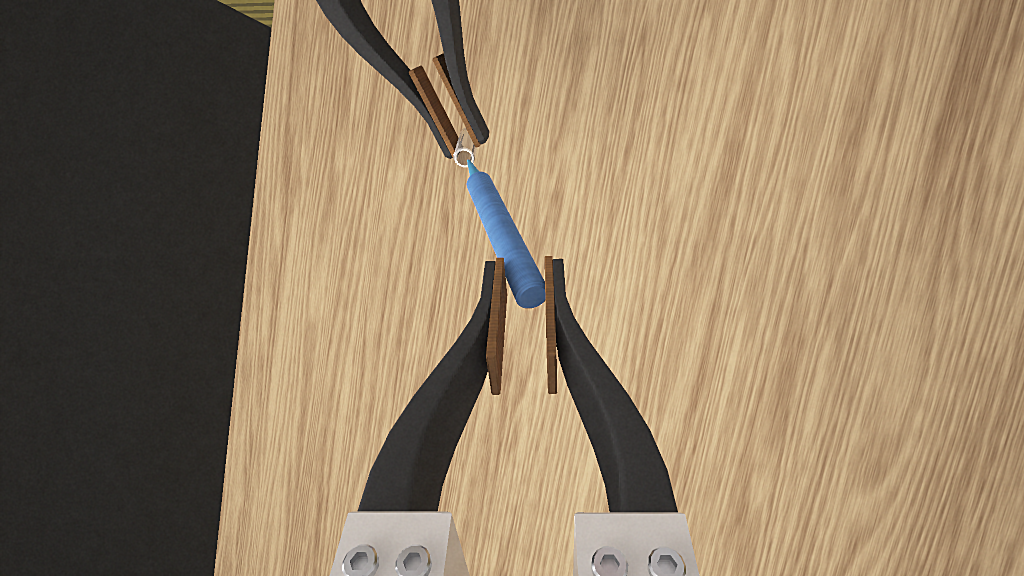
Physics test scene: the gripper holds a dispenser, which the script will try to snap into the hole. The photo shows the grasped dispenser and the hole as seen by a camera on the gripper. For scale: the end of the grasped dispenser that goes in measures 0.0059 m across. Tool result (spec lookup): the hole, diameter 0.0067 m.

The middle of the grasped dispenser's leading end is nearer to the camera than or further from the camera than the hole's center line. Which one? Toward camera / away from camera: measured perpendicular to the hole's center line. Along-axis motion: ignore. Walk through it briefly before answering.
Leading end at (468, 160), hole at (464, 158)
Gap along the axis ≈ 7.7 mm
Pushed straight in, it lands at (470, 152)
Its miss has a component of 6.8 px nearer to the camera
Scale that way ≈ 2.18 px/mm
Offset = 6.8 / 2.18 = 3.1 mm
Answer: nearer
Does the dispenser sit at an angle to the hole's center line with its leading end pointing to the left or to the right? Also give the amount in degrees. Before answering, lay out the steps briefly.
Leading end at (468, 160)
50 mm back along its center line: (498, 223)
If it were straight, that would be at (452, 226)
The difference has a component of 43.3 px to the right
At about 2.99 px/mm, that's 43.3 / 2.99 = 14.5 mm
Its rear end leans asin(14.5 / 50) = 17° that way, so its leading end points to the left
Answer: left, 17°
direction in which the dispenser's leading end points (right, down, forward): [-0.27, -0.61, 0.75]
